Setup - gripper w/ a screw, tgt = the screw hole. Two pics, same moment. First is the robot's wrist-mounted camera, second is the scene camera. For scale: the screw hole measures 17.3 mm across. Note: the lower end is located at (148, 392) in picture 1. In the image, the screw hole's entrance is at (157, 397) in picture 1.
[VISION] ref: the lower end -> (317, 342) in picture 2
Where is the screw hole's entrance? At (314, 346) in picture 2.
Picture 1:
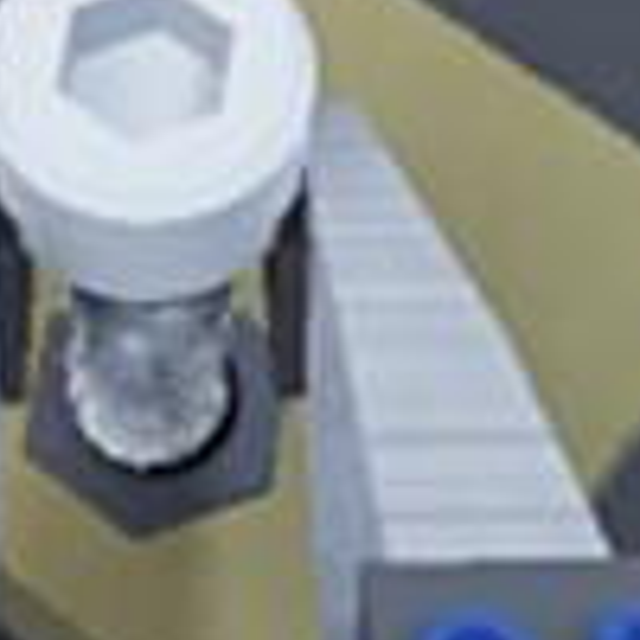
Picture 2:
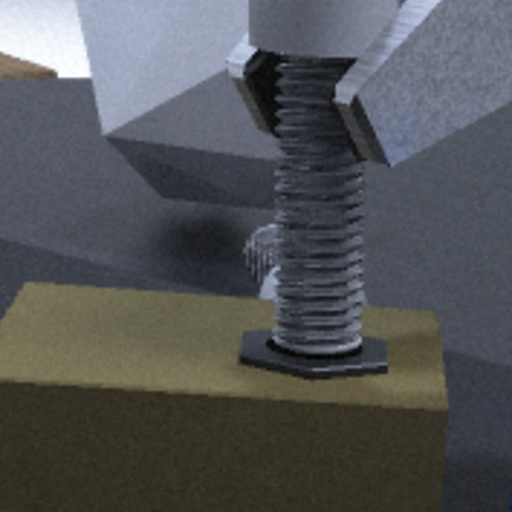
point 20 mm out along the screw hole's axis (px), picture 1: (153, 327)
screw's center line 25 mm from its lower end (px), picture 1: (147, 295)
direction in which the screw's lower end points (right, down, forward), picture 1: [0.02, 0.44, 0.90]
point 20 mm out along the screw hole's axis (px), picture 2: (320, 236)
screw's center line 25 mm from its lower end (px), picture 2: (319, 203)
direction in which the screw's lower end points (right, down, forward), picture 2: [-0.05, 0.94, 0.35]
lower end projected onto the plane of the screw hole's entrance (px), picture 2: (317, 347)
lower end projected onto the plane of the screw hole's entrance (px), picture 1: (148, 395)

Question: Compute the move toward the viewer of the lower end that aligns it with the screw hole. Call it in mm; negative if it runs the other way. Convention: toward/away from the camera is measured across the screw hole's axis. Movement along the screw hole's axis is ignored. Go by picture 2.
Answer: -0.9

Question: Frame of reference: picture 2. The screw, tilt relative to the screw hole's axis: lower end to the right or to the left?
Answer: right
